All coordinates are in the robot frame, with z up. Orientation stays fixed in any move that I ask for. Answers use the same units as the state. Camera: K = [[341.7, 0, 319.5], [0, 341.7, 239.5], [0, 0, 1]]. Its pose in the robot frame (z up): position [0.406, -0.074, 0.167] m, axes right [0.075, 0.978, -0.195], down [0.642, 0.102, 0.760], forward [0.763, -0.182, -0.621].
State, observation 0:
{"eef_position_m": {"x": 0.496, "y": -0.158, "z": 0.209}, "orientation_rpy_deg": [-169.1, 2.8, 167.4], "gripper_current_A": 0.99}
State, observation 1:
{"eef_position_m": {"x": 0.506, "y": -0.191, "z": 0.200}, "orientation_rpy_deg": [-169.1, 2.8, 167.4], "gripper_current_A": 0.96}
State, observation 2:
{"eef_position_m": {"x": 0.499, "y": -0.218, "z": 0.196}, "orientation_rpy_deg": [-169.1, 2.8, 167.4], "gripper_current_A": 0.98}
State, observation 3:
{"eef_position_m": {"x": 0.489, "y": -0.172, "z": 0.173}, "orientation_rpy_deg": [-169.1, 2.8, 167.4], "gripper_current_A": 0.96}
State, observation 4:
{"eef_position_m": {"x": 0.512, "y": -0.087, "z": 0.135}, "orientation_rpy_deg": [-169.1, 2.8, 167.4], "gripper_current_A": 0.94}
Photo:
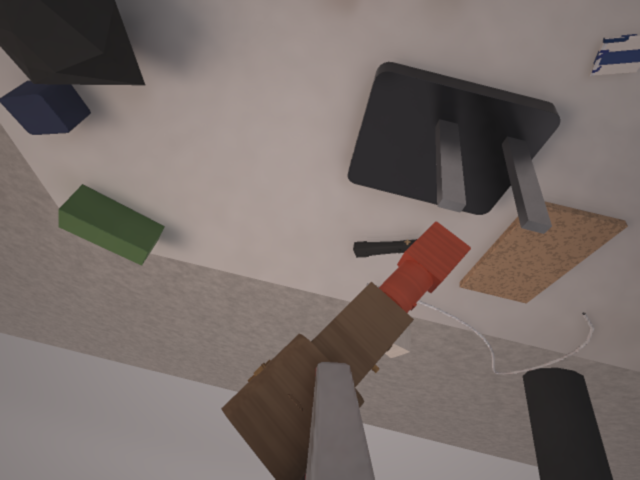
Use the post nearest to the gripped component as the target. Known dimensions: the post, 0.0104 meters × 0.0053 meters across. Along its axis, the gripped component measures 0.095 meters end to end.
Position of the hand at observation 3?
{"x": 0.489, "y": -0.172, "z": 0.173}
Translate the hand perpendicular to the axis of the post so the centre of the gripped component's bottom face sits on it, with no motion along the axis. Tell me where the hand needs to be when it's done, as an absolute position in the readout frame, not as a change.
{"x": 0.517, "y": -0.084, "z": 0.135}
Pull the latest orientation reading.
[-169.1, 2.8, 167.4]
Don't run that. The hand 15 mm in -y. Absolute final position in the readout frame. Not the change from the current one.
{"x": 0.512, "y": -0.102, "z": 0.135}
